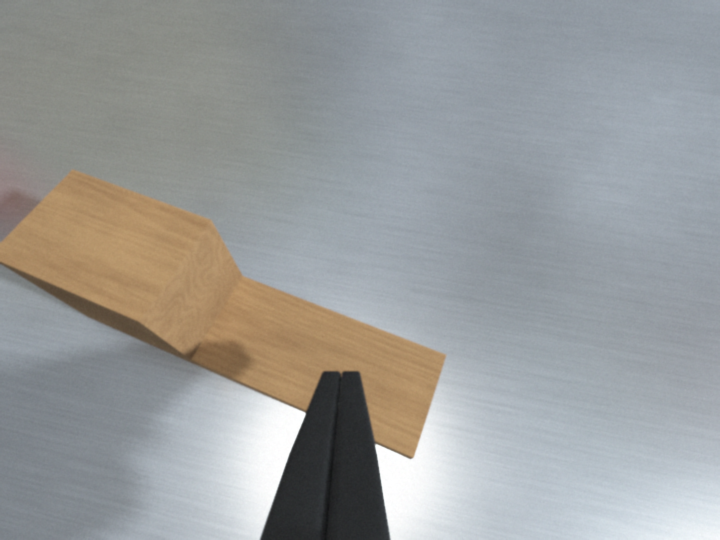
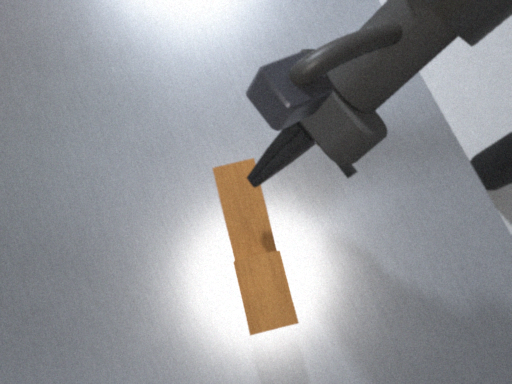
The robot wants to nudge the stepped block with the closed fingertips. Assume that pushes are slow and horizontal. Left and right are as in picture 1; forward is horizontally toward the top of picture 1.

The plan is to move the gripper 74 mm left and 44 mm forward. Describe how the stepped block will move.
It slides along with almost no turn.
